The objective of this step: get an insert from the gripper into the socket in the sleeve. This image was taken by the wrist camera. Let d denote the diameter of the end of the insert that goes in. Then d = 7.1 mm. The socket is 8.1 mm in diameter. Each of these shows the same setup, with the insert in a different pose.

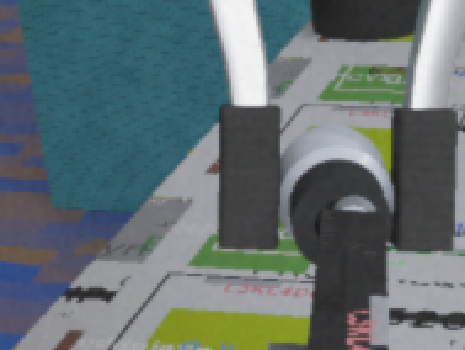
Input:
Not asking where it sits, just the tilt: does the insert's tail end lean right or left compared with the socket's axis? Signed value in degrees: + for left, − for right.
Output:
6
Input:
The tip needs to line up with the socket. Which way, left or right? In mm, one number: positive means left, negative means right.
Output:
2
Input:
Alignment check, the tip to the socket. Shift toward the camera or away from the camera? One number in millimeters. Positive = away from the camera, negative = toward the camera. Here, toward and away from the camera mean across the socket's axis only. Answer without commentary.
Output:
1
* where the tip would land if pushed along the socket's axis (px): [353, 217]
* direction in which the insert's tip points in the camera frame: [0.01, -0.35, 0.94]

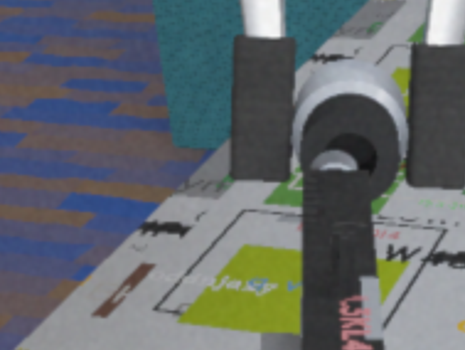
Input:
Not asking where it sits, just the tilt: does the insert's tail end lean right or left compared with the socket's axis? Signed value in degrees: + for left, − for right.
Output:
-2
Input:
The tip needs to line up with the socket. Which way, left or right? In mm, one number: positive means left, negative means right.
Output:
-2
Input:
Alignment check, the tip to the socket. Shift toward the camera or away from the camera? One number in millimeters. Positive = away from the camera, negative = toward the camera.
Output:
-1
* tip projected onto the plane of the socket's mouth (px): [334, 165]
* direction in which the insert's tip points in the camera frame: [-0.03, -0.45, 0.89]

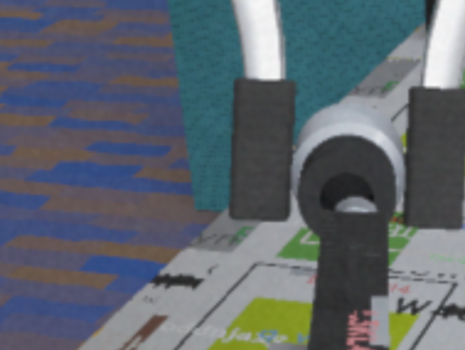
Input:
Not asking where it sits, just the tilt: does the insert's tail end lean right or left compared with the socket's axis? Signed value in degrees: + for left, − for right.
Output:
0
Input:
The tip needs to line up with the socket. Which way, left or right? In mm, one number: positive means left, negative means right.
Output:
1
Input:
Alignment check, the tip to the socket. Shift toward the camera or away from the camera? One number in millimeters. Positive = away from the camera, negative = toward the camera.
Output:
-2
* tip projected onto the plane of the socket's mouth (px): [355, 211]
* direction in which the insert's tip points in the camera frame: [0.01, -0.35, 0.94]

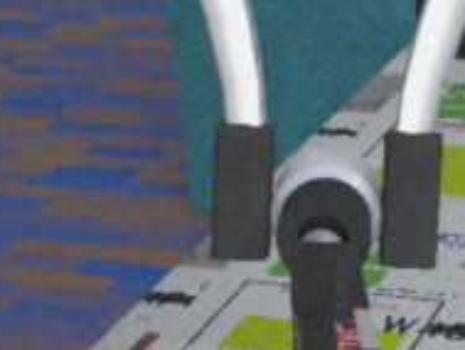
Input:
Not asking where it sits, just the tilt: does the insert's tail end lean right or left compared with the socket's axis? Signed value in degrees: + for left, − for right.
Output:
-4
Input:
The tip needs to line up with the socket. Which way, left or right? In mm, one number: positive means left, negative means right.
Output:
0
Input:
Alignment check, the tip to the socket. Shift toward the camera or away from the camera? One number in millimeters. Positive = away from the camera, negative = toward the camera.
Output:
1
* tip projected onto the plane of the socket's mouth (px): [322, 231]
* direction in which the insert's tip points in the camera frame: [-0.07, -0.27, 0.96]

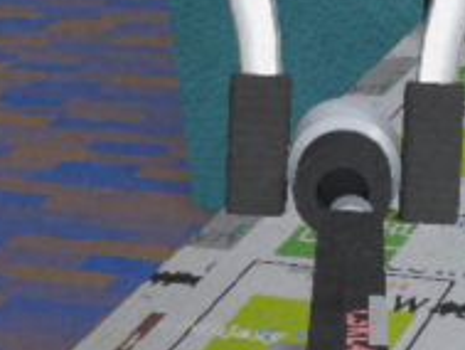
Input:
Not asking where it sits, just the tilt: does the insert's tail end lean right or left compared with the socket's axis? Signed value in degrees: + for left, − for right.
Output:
0
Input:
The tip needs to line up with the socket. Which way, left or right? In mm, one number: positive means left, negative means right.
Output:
1
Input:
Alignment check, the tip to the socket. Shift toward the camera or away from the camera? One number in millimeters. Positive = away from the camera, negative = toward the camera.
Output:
-2
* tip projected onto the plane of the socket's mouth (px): [351, 208]
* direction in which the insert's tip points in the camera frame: [0.00, -0.35, 0.94]

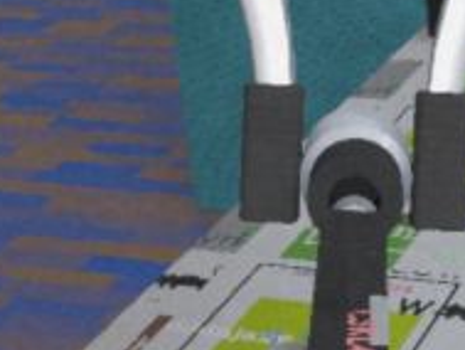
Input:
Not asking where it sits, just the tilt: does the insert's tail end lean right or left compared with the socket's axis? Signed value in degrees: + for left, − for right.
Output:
0
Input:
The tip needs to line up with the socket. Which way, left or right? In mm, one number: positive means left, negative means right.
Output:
0
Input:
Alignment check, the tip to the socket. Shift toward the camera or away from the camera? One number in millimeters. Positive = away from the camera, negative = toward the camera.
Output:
0
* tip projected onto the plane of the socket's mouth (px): [354, 201]
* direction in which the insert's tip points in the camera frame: [0.01, -0.35, 0.94]

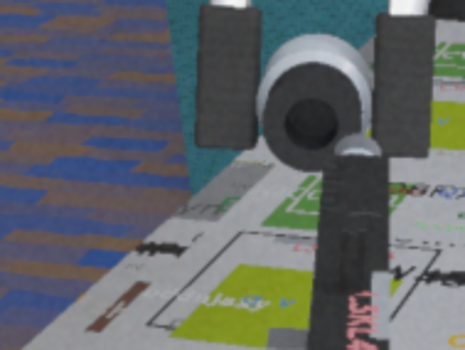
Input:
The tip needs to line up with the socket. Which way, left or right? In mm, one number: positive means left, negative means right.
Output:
7
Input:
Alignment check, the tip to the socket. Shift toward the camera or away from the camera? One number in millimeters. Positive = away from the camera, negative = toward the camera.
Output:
-2
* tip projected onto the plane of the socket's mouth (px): [358, 141]
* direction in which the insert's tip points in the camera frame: [0.02, -0.49, 0.87]
